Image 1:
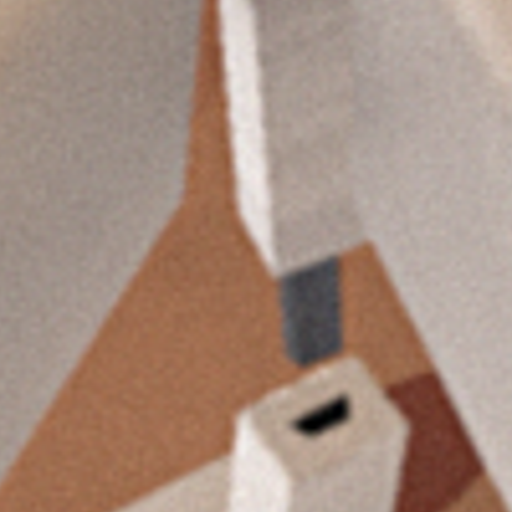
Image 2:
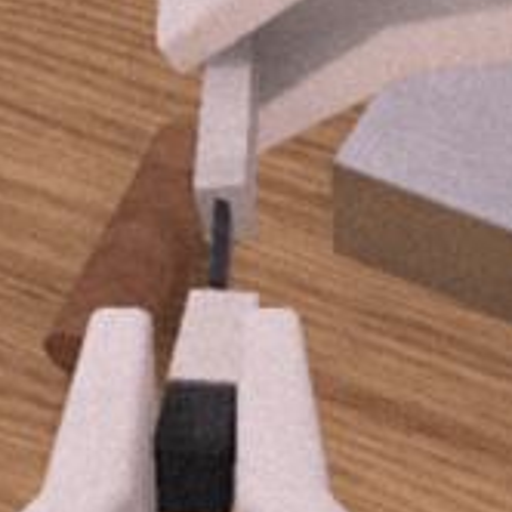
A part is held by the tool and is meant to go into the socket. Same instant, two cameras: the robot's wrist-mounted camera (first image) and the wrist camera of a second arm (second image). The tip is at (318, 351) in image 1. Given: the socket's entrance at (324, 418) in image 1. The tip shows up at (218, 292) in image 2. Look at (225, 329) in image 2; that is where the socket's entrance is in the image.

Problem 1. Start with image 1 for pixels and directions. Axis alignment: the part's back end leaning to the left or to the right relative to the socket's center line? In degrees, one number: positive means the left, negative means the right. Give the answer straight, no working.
7
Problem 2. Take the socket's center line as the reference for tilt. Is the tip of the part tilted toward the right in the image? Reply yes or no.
yes
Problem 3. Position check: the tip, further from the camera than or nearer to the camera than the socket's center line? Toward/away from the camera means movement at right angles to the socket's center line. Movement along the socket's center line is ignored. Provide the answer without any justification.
further
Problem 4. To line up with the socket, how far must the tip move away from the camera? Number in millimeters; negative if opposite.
-1.1
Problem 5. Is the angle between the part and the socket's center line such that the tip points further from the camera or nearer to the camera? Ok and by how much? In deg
nearer, 1°
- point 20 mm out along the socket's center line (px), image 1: (349, 248)
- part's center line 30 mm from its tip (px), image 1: (297, 56)
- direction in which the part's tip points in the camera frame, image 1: [0.00, 0.73, 0.68]
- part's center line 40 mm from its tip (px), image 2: (232, 84)
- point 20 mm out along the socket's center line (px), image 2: (249, 224)
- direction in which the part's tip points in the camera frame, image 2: [-0.02, 0.70, -0.71]
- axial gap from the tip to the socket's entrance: 6.2 mm
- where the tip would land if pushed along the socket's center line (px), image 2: (210, 327)
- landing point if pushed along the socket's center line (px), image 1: (311, 401)
